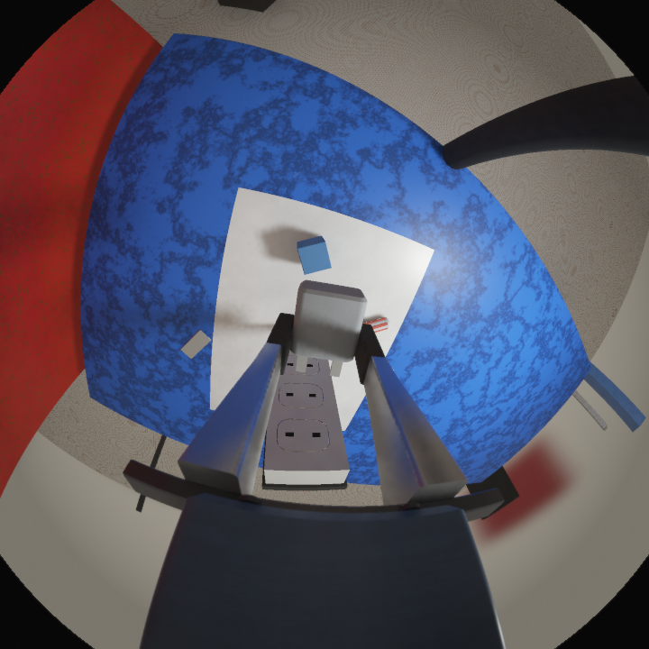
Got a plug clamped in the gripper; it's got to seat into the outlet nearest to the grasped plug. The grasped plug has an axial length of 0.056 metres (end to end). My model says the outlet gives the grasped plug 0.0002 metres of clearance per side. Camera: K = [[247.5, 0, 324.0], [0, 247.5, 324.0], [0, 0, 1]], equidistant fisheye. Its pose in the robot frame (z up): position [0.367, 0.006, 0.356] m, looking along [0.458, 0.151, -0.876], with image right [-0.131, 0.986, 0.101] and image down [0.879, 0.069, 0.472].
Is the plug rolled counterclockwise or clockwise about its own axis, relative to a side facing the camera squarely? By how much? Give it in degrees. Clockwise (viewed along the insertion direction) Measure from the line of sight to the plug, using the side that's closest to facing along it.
counterclockwise, 4 degrees
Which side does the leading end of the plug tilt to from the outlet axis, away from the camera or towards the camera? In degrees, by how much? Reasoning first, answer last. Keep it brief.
If it were straight, the plug would be seen about 51° from end-on
It's seen about 56° from end-on
Its tail end leans 56 - 51 = 5° away from the camera, so its leading end points towards the camera
Answer: towards, 5 degrees
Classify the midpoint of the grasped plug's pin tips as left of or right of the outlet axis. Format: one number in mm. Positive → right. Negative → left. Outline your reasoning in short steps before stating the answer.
Leading end at (317,372), outlet at (303,434)
Gap along the axis ≈ 67.0 mm
Pushed straight in, it lands at (308,434)
Its miss has a component of 5.2 px right
Scale that way ≈ 1.23 px/mm
Offset = 5.2 / 1.23 = 4.2 mm
Answer: 4.2
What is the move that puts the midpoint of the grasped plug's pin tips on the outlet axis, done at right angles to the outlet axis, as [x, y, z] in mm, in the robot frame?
[0.0, -4.3, 0.0]
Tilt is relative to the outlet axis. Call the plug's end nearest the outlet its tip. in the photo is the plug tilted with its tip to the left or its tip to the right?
left
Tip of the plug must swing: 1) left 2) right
2
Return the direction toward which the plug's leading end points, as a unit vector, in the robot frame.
[1.00, -0.04, 0.08]
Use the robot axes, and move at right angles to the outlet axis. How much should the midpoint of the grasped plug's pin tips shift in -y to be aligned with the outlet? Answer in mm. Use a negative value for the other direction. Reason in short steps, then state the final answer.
Move right ≈ -4.3 mm, along [0.00, 0.99, 0.15]
Move away from the camera ≈ -0.7 mm, along [0.00, 0.15, -0.99]
y: -4.3 × 0.99 + -0.7 × 0.15 = -4.4 mm
Answer: 4.4
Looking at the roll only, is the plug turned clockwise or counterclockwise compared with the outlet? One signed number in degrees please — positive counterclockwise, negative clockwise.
-7
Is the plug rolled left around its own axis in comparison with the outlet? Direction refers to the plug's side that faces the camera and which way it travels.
yes
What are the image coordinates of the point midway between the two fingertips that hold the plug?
(324,331)
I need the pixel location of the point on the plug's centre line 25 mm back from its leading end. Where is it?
(323,338)
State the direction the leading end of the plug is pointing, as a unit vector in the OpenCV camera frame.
[-0.16, 0.91, 0.38]
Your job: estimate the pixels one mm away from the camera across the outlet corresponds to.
1.0
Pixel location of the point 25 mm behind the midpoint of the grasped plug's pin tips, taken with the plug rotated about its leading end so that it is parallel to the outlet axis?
(322,340)
